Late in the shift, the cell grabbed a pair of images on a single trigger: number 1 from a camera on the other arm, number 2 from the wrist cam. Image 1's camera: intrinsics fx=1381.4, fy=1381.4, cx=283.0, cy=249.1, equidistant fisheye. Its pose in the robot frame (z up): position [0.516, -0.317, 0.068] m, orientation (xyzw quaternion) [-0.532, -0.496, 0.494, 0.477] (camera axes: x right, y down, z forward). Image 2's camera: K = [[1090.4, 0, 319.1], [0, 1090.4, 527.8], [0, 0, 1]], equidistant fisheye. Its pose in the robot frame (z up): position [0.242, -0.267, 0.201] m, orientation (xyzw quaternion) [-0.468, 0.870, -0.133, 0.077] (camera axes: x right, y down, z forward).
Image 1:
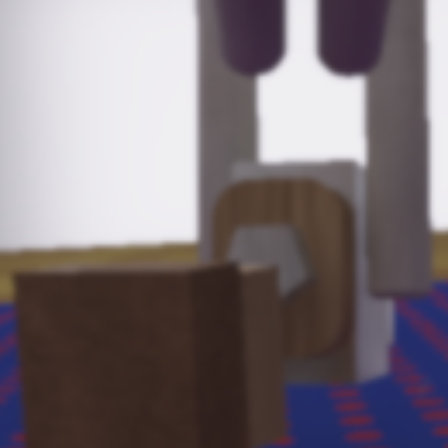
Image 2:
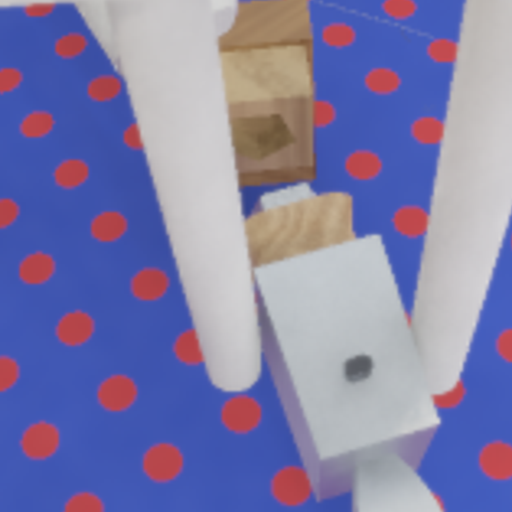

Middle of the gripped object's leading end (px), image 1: (263, 264)
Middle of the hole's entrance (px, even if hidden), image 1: (210, 350)
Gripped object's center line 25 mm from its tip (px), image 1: (307, 275)
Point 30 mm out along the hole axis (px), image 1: (315, 320)
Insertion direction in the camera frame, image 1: [-0.45, 0.07, -0.89]
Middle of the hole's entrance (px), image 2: (257, 136)
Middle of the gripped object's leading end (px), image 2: (283, 203)
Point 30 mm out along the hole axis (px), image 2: (270, 279)
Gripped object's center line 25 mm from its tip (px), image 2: (331, 342)
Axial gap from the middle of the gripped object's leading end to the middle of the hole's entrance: 21.2 mm
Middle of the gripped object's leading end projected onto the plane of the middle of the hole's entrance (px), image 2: (273, 104)
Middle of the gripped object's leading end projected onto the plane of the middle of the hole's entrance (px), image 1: (183, 279)

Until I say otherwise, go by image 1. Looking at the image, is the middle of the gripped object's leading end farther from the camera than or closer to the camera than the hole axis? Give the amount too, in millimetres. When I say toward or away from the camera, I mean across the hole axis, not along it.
1.5 mm farther

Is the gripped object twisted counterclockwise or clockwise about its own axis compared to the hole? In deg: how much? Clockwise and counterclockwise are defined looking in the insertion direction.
0°

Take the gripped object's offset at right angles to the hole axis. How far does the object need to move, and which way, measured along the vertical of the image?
9.1 mm toward the bottom

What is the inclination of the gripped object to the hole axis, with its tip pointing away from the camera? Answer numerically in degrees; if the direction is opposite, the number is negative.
-13

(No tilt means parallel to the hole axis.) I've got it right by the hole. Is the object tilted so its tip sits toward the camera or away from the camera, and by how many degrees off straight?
Tip toward the camera, 13°

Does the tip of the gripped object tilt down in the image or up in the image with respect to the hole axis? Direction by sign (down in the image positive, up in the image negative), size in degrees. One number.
-6

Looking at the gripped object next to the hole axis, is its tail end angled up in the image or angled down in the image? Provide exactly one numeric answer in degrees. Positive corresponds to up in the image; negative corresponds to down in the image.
-6

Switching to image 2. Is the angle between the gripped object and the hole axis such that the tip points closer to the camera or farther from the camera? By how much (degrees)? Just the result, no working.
9° closer

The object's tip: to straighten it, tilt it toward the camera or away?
Away, by 9°.
